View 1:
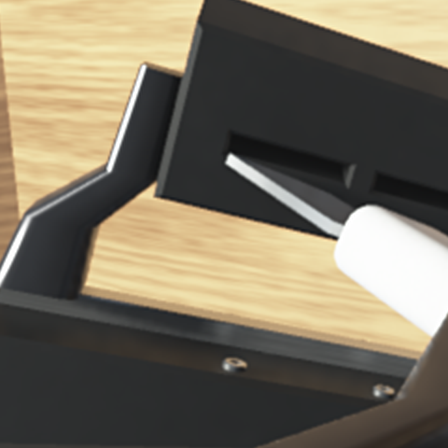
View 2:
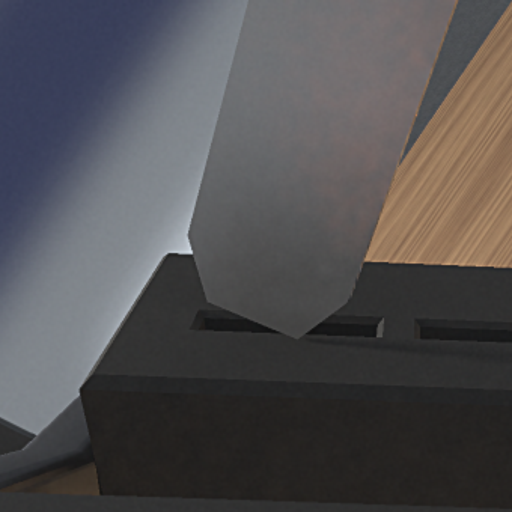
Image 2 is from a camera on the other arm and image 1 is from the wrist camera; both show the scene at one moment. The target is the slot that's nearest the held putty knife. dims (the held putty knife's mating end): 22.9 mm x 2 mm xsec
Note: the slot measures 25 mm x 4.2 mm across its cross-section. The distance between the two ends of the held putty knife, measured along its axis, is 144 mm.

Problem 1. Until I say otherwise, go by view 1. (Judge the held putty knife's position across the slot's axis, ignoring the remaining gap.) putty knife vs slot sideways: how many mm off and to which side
5.0 mm, left
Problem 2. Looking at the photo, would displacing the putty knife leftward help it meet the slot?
No
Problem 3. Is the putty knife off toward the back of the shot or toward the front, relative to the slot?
Toward the back
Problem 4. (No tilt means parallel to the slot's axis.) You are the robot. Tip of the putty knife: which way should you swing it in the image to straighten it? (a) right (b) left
a
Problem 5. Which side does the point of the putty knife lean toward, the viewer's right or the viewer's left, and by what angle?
The viewer's left, 20°
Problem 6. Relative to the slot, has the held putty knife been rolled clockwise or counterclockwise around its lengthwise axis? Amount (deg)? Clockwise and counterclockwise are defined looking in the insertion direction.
clockwise, 11°
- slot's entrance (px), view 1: (290, 159)
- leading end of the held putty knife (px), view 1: (266, 170)
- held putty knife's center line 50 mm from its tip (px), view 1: (367, 235)
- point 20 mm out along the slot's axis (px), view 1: (292, 187)
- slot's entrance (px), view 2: (288, 323)
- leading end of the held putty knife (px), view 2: (253, 319)
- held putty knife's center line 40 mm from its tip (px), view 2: (345, 22)
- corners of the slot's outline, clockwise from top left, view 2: (203, 312), (377, 319), (376, 334), (196, 327)
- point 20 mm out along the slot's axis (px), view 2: (281, 187)
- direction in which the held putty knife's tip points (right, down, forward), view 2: [-0.36, 0.84, 0.40]
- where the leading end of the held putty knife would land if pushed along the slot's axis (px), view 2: (254, 332)
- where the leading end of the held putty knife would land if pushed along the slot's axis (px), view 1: (266, 167)
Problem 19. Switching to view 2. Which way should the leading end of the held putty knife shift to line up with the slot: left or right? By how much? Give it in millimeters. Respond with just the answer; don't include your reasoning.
right, 4.8 mm
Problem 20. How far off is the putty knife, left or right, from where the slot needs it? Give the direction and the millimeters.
4.8 mm left
